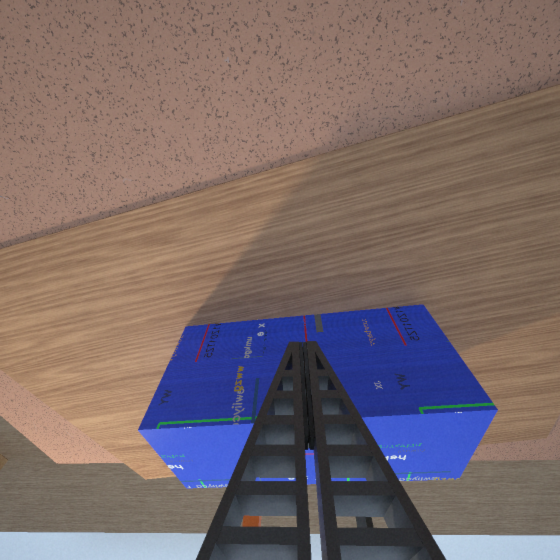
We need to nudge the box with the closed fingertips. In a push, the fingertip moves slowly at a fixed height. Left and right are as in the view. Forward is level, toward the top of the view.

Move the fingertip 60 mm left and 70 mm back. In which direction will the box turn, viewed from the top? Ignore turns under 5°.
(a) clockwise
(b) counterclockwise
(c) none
b
